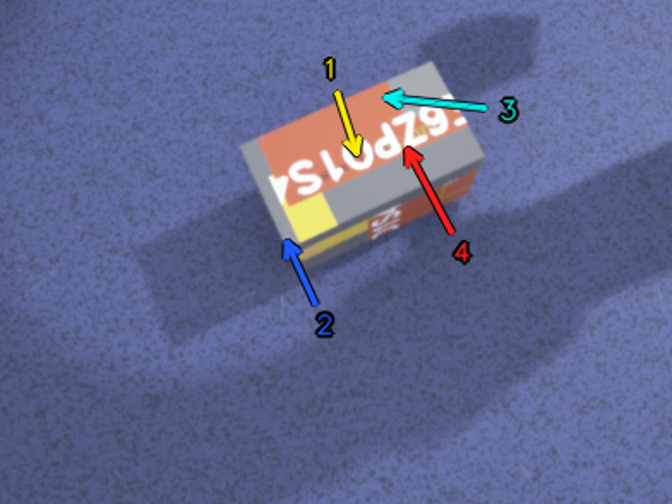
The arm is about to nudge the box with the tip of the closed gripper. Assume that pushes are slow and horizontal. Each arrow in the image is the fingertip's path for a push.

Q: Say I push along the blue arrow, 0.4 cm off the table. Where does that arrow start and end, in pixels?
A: From (315, 303) to (286, 242)

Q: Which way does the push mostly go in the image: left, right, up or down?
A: up

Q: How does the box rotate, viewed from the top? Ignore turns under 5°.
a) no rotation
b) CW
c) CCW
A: b
